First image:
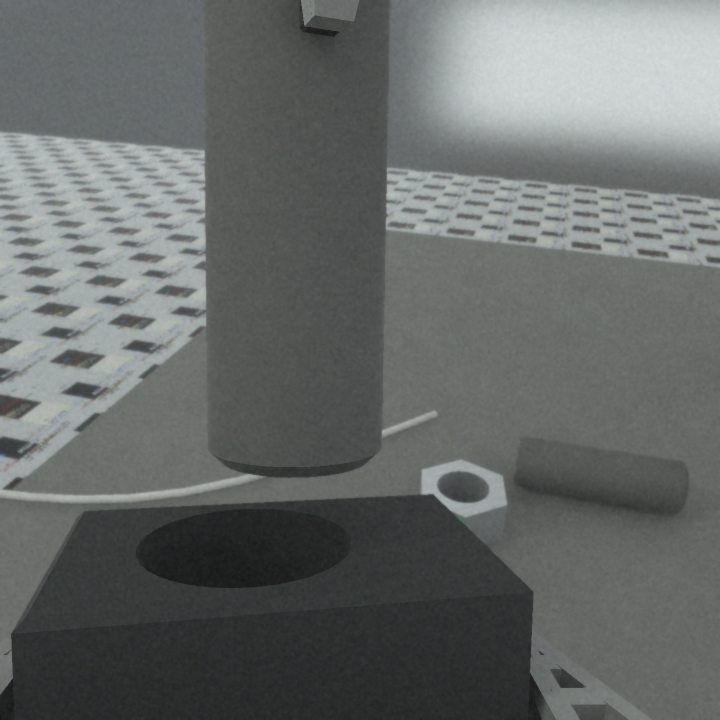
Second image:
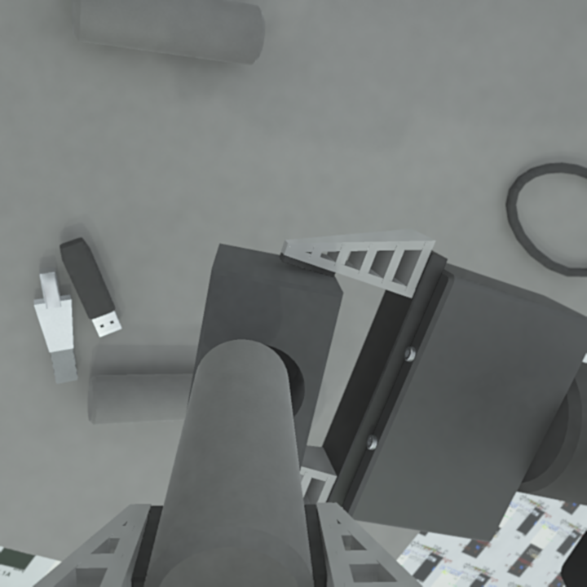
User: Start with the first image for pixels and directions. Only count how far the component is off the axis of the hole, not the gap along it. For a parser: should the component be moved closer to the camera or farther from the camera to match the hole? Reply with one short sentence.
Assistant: It should be moved closer to the camera.
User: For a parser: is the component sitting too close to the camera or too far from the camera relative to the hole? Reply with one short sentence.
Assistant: It is too far from the camera.
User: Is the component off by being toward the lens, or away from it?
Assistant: Away from the lens, 5.9 mm.
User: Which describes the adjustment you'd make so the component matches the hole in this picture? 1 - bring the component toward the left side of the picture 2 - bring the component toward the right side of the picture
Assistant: 1
